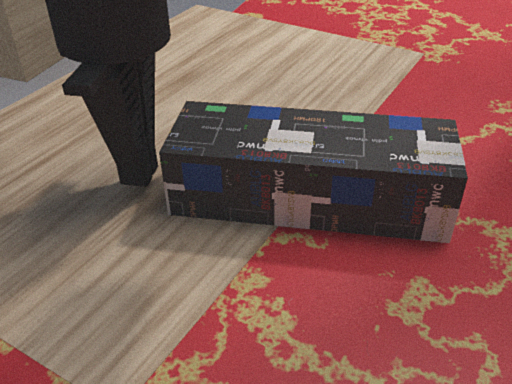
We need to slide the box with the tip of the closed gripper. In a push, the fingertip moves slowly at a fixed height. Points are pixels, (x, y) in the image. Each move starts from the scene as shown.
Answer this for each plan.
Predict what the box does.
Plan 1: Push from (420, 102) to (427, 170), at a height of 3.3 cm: It slides, and turns clockwise by about 25° (seen from above).
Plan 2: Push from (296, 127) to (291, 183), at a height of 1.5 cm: It slides, and turns counterclockwise by about 15° (seen from above).
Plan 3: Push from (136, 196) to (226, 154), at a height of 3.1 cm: It slides, and turns clockwise by about 20° (seen from above).
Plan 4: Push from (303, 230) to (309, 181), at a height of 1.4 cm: It slides along with almost no turn.
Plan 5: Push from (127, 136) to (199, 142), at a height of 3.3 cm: It slides along with almost no turn.
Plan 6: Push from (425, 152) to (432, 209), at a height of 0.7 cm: It slides, and turns clockwise by about 30° (seen from above).
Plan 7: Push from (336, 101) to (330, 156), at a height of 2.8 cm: It slides, and turns clockwise by about 10° (seen from above).
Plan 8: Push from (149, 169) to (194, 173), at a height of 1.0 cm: It slides along with almost no turn.
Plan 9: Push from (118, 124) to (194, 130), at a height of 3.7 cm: It slides along with almost no turn.
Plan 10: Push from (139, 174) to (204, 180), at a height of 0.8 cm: It slides along with almost no turn.
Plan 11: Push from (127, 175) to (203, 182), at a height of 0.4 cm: It slides along with almost no turn.
